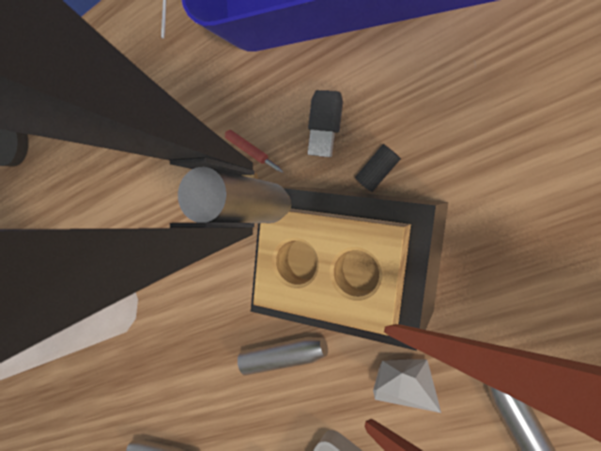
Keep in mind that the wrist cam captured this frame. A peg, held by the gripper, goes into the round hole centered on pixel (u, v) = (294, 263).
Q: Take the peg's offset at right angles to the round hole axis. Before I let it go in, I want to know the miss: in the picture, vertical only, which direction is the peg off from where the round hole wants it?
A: Up
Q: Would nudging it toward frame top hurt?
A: Yes
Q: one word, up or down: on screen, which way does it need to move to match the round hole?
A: down
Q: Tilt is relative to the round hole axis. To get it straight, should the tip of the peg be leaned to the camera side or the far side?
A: Lean it 4° to the camera side.
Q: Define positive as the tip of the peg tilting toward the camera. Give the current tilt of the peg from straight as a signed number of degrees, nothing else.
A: -4
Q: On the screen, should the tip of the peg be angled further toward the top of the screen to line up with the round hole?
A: Yes
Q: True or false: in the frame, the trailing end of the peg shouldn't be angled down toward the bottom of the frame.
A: False
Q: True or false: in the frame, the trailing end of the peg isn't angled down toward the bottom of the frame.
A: True
